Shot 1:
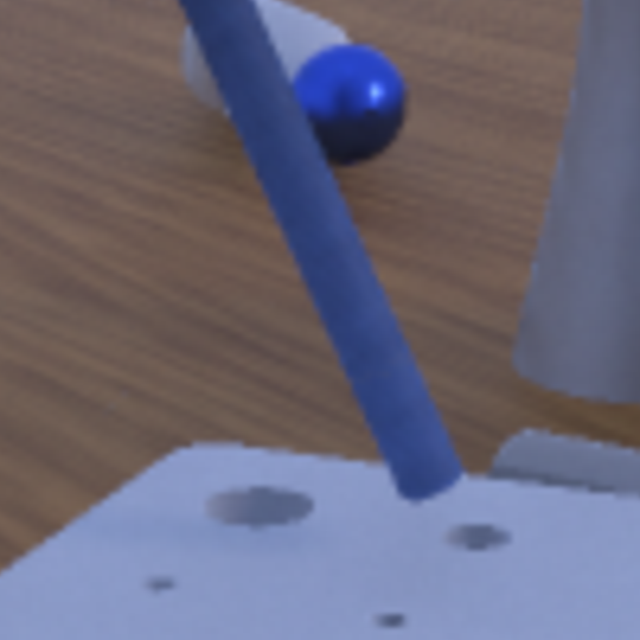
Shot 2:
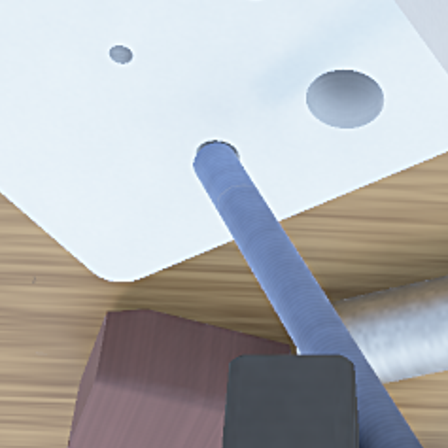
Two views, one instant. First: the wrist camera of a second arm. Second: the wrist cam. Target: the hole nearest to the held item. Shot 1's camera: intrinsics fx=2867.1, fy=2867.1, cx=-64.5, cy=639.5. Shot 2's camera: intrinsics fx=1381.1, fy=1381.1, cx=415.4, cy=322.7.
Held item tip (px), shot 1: (435,491)
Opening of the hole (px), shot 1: (475,536)
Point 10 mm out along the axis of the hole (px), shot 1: (478,401)
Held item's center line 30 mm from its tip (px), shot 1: (258,95)
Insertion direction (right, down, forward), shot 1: [0.05, 0.92, 0.38]
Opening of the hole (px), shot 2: (217,156)
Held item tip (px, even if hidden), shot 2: (212,159)
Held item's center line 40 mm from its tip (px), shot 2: (349,382)
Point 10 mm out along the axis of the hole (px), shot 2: (209,222)
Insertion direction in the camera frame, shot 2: [0.00, -0.78, 0.63]
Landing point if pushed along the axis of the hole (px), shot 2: (216,133)
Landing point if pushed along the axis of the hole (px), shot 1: (434,546)
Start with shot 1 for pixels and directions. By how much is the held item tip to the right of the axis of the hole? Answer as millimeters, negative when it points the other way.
-2.8
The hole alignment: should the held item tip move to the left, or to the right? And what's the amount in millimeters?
Right, 2.8 mm
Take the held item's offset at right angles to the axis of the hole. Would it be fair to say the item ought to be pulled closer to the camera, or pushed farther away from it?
pushed
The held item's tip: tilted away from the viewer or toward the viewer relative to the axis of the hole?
Toward
